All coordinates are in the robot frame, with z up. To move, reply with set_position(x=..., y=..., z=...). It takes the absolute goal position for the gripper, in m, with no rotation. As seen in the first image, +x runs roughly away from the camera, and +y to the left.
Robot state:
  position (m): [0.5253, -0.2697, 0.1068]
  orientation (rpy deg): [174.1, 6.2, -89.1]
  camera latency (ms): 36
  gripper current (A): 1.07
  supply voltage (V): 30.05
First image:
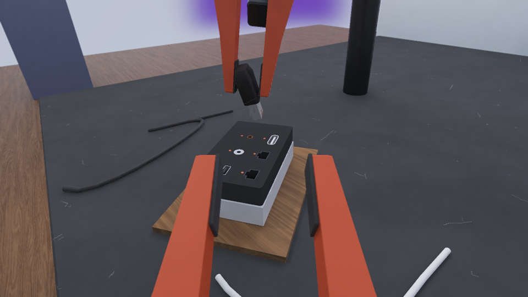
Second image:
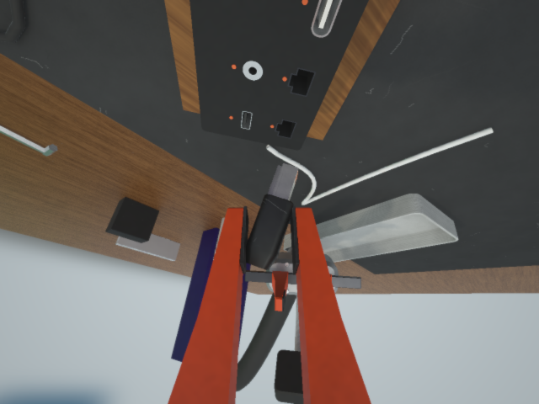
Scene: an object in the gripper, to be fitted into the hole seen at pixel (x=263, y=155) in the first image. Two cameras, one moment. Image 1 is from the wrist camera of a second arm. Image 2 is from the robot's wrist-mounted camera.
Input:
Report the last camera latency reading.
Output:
36 ms
